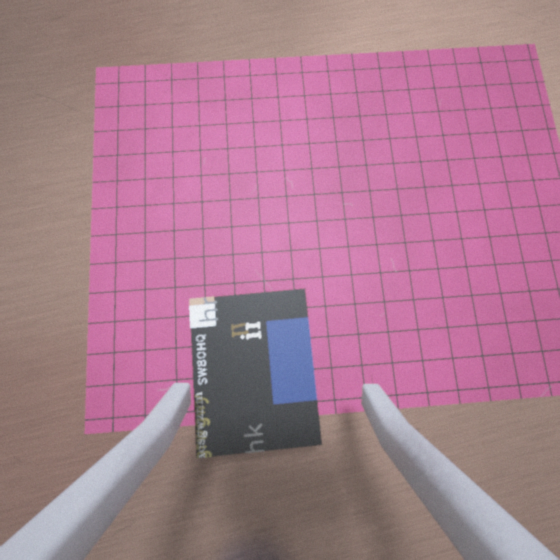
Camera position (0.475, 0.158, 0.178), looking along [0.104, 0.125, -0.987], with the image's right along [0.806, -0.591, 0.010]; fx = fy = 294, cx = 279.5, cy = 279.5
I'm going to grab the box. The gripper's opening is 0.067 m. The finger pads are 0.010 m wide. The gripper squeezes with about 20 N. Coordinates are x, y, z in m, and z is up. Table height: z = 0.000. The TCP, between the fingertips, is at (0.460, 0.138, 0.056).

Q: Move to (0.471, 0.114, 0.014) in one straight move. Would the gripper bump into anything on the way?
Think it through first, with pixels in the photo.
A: Path of the gripper's tip: (276, 395) to (320, 400)
Height above the table: 0.056 m to 0.014 m
After 0.026 m, a finger hits the box at (219, 407).
Answer: Yes
